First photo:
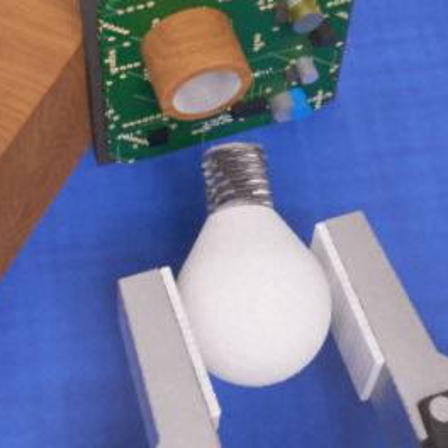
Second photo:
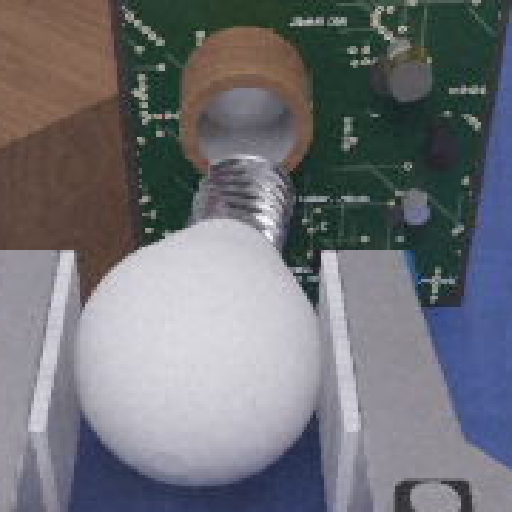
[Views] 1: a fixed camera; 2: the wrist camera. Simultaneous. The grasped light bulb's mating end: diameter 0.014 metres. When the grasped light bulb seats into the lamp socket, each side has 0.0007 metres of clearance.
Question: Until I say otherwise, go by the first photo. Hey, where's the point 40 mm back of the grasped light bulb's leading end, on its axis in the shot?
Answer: (257, 345)

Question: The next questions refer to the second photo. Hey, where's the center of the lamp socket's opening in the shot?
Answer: (245, 133)

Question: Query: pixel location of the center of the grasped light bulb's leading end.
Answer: (248, 188)

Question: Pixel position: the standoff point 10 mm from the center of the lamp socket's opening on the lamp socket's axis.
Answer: (247, 168)

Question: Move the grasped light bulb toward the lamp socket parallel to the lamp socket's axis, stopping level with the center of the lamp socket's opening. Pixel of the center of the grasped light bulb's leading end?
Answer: (246, 130)

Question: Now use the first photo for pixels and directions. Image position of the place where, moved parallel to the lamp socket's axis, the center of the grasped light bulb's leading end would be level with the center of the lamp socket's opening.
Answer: (207, 91)

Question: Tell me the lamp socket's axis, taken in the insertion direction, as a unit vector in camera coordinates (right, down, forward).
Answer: [-0.31, -0.78, 0.54]

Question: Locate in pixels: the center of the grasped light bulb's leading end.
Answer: (233, 153)

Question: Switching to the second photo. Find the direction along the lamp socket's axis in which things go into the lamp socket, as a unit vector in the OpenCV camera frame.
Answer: [0.00, -0.67, 0.74]

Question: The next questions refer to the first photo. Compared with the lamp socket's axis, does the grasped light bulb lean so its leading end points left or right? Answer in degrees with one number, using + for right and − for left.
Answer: +14.1

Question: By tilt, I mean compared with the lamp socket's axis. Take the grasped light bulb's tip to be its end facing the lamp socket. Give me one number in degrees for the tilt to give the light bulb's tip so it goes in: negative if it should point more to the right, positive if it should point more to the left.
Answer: +14.1°

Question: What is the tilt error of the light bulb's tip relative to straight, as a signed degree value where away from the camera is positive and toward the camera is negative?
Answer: -5.4°

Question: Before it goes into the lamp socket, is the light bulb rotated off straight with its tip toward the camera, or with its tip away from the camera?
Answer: It's rotated with its tip toward the camera.

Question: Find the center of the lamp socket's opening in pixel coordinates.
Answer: (207, 92)

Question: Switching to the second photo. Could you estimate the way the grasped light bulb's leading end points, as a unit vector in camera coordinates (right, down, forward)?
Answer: [0.21, -0.76, 0.61]

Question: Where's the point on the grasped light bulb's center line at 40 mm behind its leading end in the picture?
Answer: (184, 412)

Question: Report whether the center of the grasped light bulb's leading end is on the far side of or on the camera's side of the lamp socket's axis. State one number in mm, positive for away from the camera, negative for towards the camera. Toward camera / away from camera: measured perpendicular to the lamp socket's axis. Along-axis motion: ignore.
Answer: -0.5
